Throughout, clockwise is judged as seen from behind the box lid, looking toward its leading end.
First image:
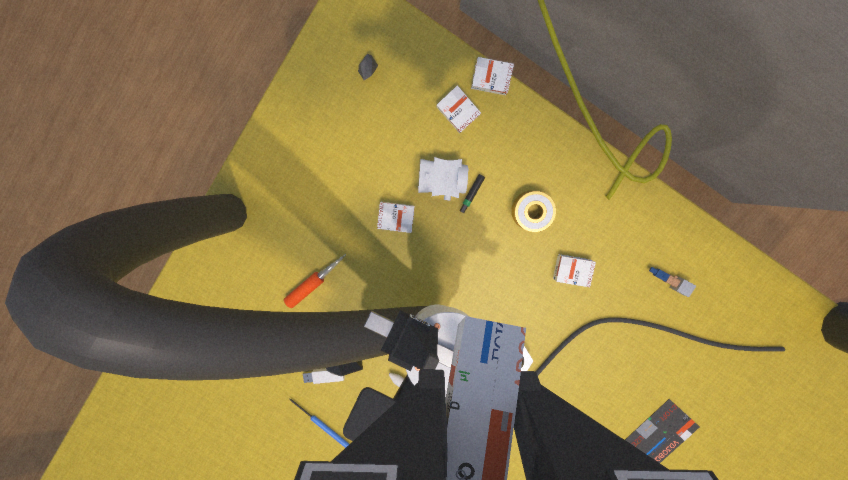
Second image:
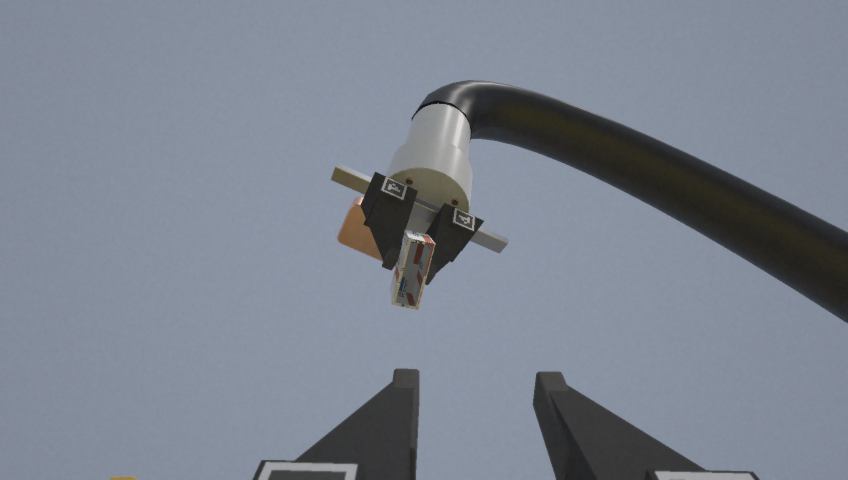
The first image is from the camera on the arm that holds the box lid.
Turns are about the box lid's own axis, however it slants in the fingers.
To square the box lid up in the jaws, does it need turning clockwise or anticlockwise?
anticlockwise
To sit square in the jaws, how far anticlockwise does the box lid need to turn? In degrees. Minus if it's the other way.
9.9
